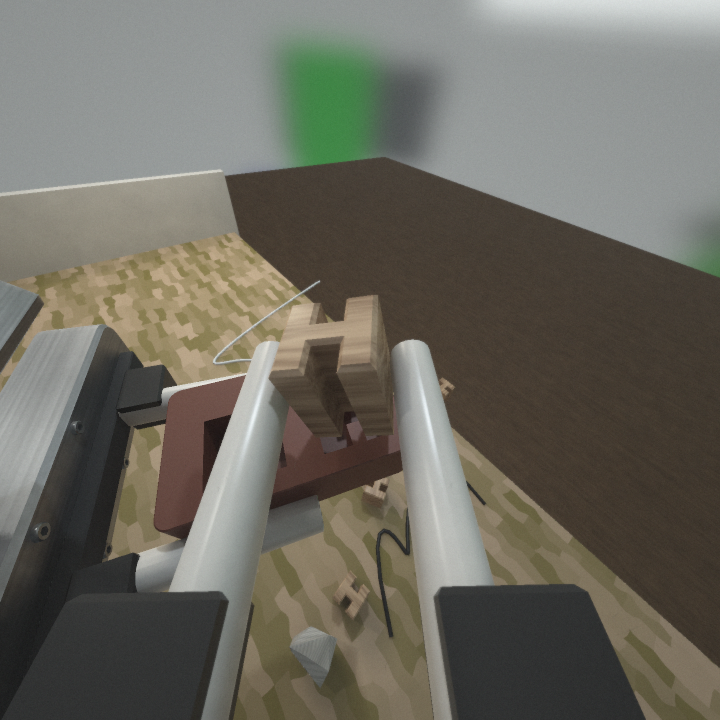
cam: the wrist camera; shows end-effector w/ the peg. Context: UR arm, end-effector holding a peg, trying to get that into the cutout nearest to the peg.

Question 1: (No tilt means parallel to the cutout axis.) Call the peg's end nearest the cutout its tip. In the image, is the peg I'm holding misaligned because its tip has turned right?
Yes
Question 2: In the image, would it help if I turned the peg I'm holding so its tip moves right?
No
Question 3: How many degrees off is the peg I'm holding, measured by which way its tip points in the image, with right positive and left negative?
13°
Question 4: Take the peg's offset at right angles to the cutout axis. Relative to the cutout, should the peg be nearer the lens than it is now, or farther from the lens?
Farther
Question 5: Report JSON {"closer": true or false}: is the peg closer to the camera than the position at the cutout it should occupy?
{"closer": true}
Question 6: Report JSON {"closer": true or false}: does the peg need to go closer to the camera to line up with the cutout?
{"closer": false}
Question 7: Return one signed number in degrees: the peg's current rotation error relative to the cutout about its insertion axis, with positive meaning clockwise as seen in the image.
23
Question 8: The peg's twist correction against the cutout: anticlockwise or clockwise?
The twist correction is anticlockwise.
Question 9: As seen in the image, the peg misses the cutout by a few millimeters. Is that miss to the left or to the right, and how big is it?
To the right, 2.9 mm
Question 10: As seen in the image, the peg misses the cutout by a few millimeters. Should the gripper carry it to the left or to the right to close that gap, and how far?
To the left, 2.9 mm
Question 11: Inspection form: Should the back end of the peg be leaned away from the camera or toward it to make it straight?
The back end should be leaned 2° away from the camera.
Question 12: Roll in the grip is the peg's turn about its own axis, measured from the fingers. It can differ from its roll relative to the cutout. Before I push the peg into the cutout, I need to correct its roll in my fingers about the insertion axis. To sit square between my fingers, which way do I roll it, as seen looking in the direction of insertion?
Counterclockwise
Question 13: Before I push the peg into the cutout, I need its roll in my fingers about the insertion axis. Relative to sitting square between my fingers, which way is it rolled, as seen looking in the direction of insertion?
Clockwise
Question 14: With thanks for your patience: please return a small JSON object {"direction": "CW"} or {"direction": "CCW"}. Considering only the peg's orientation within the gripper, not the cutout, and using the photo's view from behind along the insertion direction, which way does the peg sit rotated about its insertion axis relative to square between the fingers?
{"direction": "CW"}
